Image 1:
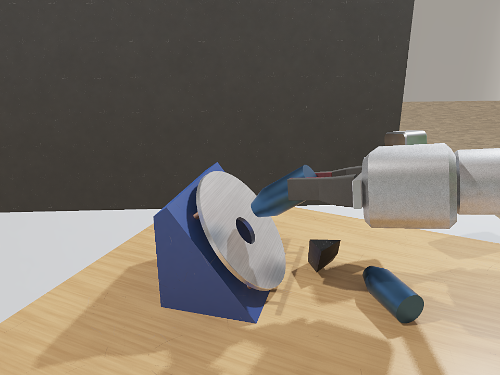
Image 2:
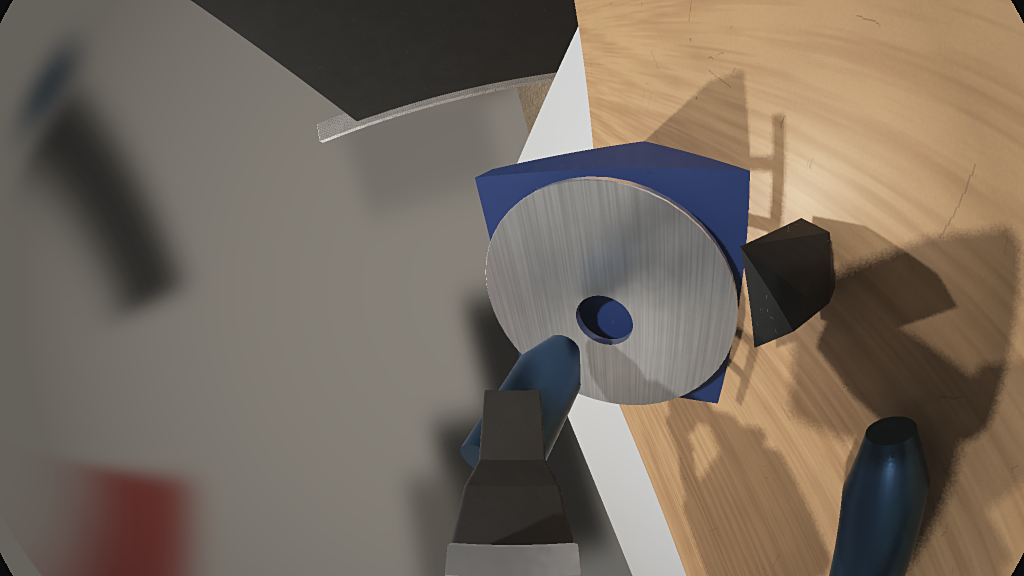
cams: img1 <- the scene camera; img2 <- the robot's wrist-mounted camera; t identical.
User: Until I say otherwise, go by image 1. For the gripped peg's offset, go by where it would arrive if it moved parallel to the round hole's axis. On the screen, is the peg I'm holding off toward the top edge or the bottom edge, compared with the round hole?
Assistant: top

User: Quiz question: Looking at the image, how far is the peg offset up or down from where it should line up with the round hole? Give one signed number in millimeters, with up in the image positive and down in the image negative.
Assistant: +10.6 mm

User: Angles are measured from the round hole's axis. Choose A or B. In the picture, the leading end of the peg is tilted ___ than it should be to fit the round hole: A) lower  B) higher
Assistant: B

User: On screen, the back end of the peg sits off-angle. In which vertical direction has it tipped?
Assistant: Down

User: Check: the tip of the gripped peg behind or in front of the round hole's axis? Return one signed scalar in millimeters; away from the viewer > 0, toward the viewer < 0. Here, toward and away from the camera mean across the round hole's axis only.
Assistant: -2.8
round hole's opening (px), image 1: (245, 230)
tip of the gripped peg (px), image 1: (256, 209)
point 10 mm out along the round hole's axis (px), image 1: (254, 225)
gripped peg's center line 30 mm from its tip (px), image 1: (284, 194)
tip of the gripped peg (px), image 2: (562, 348)
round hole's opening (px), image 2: (603, 321)
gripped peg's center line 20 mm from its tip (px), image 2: (543, 384)
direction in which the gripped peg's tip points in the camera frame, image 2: [0.45, -0.56, 0.70]
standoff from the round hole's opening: 20.7 mm
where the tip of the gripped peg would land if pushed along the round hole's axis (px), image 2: (580, 319)
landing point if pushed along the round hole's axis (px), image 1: (238, 220)

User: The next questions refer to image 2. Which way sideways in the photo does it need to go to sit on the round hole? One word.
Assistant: right

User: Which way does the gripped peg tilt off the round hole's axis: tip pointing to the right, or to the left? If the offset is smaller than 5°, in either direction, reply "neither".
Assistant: neither

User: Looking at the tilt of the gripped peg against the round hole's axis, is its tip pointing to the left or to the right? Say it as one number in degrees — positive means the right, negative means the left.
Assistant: -3.2
